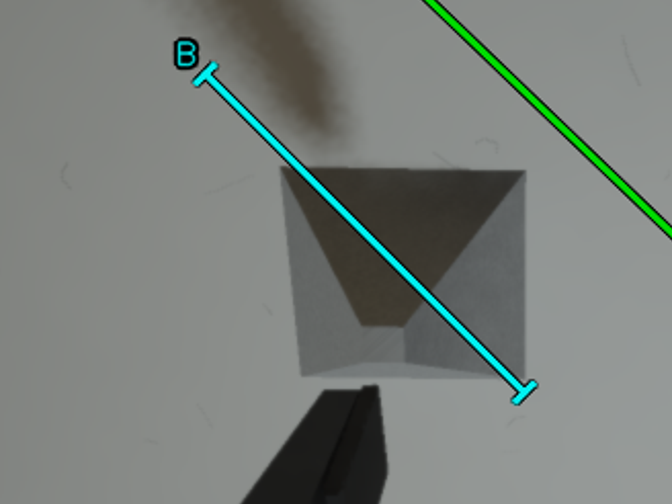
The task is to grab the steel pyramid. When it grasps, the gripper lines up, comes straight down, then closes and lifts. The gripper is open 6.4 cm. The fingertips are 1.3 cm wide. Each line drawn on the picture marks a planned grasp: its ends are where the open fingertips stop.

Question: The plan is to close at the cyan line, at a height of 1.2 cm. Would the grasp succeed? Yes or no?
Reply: No
